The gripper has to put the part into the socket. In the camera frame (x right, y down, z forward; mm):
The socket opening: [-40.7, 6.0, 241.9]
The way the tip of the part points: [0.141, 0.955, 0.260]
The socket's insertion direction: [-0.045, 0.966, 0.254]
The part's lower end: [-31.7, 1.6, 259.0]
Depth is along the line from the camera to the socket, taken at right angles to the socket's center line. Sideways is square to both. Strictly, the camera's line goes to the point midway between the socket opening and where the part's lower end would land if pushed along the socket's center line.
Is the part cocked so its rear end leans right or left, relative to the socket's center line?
Left
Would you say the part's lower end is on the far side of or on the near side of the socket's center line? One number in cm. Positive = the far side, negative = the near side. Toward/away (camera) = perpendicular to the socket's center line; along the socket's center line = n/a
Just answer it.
1.6
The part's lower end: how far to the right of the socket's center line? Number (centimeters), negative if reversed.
1.1
